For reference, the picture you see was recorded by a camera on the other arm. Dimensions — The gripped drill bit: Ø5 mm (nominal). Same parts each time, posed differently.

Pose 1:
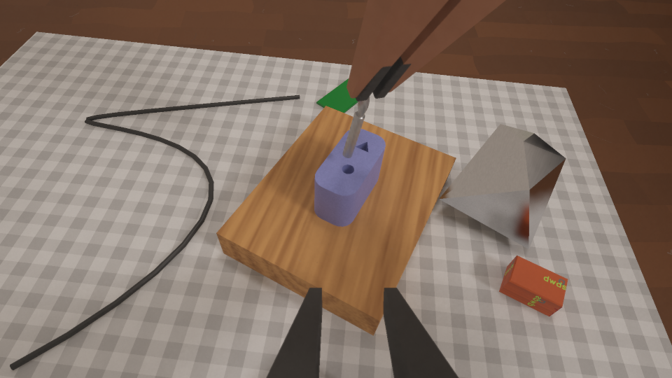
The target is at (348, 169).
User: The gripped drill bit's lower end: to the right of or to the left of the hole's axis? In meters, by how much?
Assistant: 0.001 m left
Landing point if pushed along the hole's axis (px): (346, 165)

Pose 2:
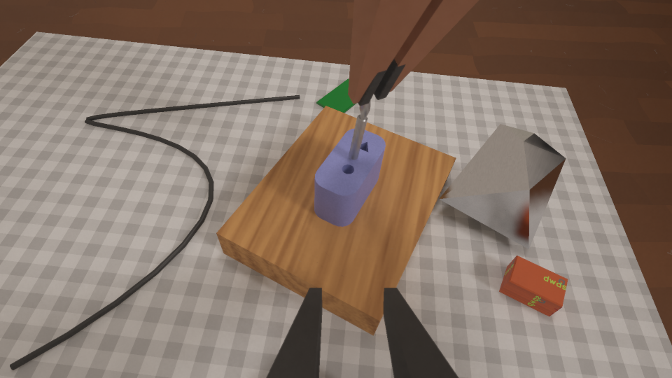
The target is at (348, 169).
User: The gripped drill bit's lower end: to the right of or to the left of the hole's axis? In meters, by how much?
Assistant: 0.002 m right
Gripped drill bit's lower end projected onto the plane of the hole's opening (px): (352, 158)

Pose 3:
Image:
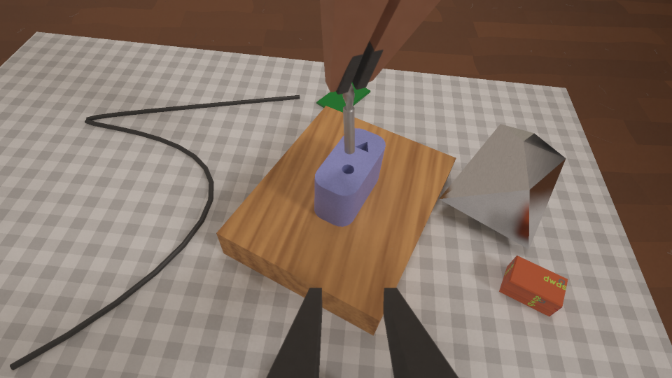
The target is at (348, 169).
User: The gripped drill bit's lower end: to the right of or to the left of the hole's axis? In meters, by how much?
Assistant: 0.000 m
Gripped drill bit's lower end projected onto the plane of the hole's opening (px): (347, 168)

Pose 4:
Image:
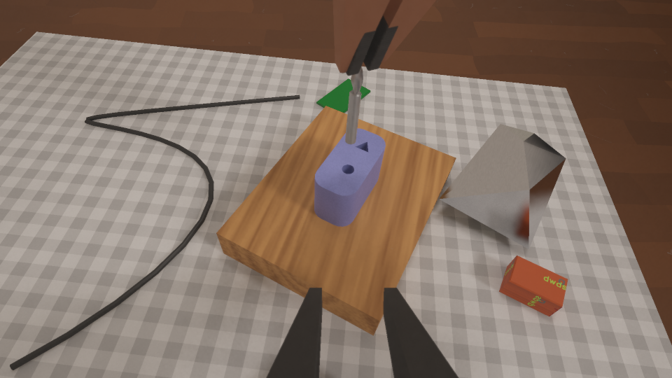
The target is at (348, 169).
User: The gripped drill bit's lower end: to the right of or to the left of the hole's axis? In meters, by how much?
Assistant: 0.000 m
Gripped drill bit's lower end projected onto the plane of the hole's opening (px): (346, 171)

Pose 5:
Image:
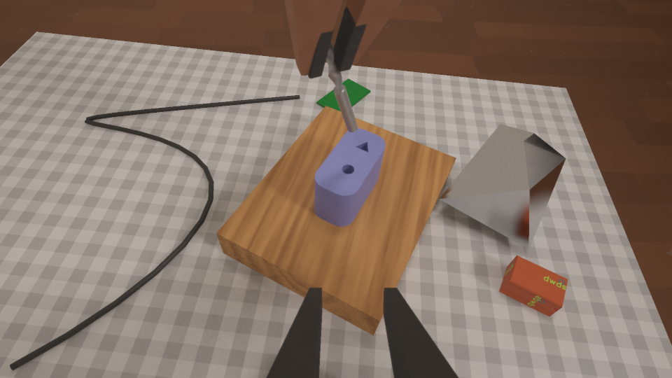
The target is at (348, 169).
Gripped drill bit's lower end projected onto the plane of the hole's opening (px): (348, 167)

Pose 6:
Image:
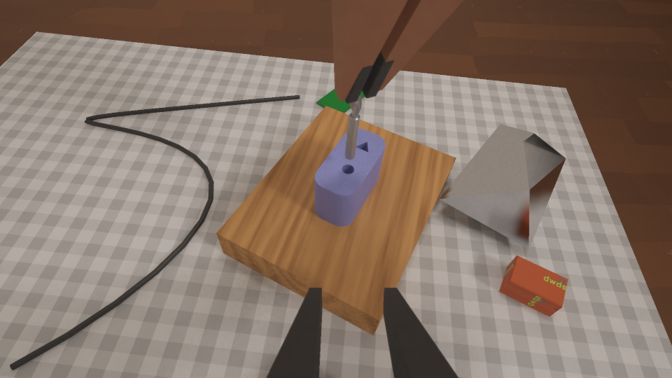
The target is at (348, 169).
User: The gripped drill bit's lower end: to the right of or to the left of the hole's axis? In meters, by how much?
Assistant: 0.000 m
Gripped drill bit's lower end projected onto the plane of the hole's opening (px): (348, 169)

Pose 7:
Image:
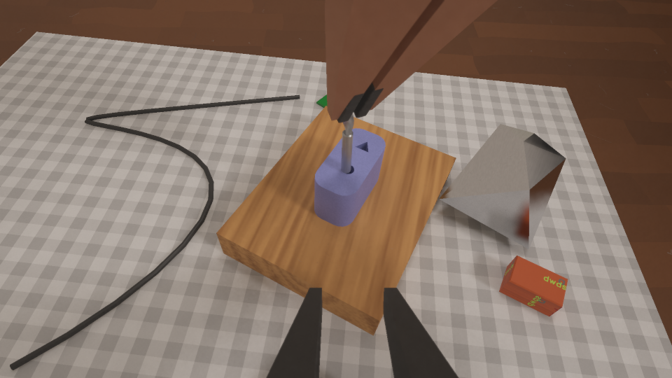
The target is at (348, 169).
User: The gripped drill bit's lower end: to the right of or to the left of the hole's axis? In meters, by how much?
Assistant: 0.001 m left
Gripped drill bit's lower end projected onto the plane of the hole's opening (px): (345, 170)

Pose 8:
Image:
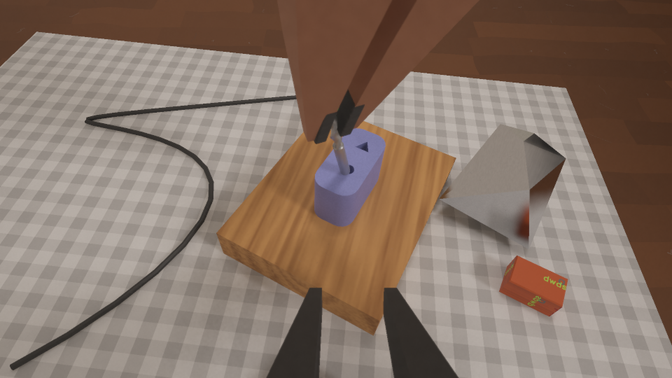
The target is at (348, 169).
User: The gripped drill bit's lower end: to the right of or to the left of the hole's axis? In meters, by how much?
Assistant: 0.001 m left
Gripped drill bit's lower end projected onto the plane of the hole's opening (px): (345, 172)
